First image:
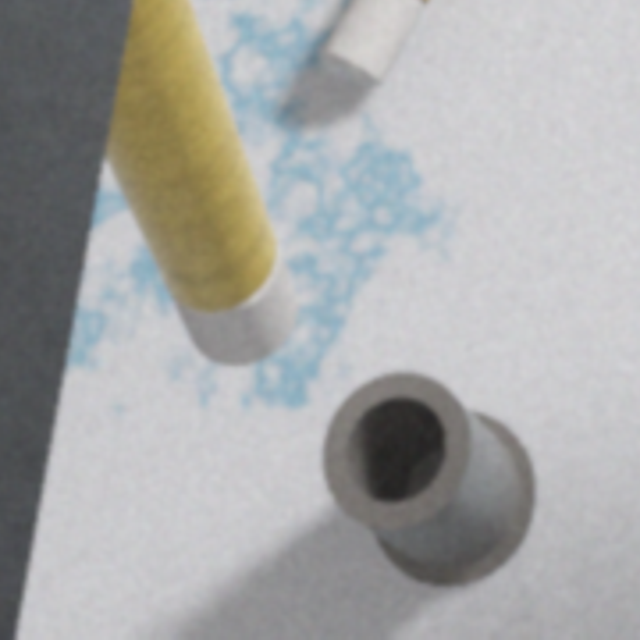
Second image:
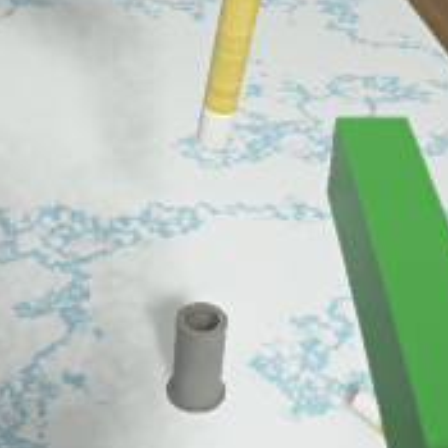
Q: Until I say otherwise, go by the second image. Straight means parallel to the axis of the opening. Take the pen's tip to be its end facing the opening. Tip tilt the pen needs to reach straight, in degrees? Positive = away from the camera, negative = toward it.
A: -7.9°
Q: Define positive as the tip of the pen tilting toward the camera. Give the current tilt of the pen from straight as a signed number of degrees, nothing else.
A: -7.9
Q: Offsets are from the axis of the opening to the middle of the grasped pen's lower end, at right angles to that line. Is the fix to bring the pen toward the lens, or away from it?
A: Away from the lens, 1.0 mm.
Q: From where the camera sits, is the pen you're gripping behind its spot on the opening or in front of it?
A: In front
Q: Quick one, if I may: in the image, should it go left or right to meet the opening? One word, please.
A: right
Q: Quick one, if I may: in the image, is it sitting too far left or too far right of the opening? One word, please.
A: left
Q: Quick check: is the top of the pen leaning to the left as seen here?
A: No.
